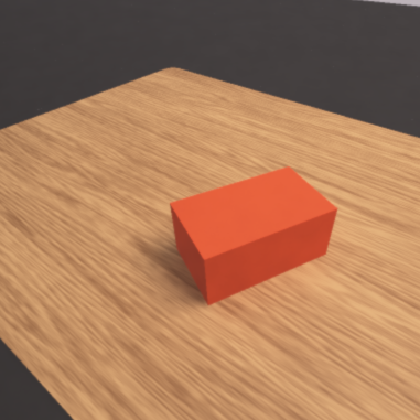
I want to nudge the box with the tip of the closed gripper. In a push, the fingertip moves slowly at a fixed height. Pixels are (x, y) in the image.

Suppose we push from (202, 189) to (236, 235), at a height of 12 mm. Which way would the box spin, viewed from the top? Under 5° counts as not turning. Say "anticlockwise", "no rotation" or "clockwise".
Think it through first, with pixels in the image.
In the image, it goes mostly down.
The center of mass is at (252, 230). Projected to the push's height, it's at (251, 236).
The push's line passes left of the center of mass.
Pushing down, left of the center of mass, turns it counterclockwise.
Answer: anticlockwise
